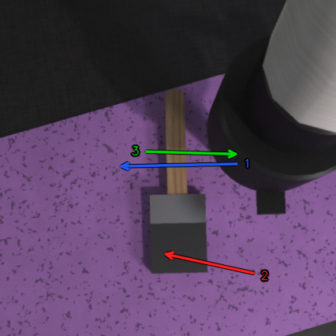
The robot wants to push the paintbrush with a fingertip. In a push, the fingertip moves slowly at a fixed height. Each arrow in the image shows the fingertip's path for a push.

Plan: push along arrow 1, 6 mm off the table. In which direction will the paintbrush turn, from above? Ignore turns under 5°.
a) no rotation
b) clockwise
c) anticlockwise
c
